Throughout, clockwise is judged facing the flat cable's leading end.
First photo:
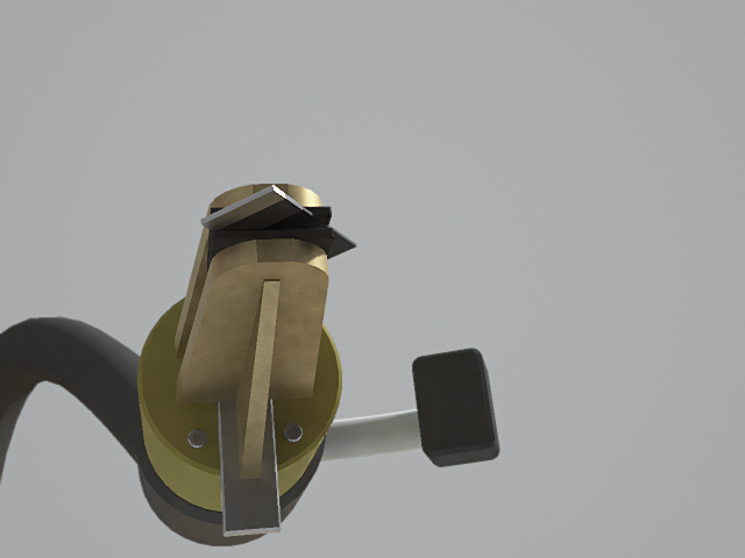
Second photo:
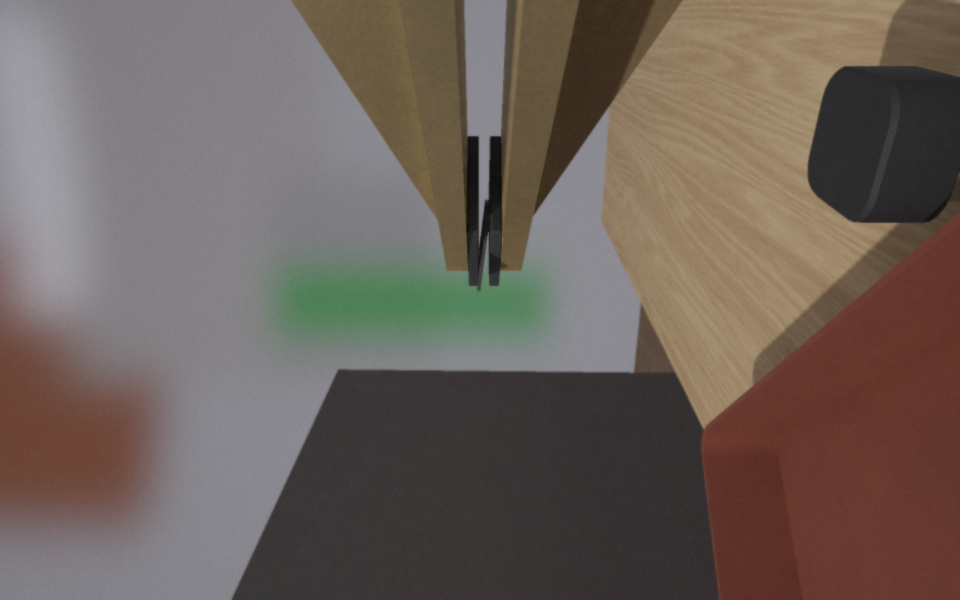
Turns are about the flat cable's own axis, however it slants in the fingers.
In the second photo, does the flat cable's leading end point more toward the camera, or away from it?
away

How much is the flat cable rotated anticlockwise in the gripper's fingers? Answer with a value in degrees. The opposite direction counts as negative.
7

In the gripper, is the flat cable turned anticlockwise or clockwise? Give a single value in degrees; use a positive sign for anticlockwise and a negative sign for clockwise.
7
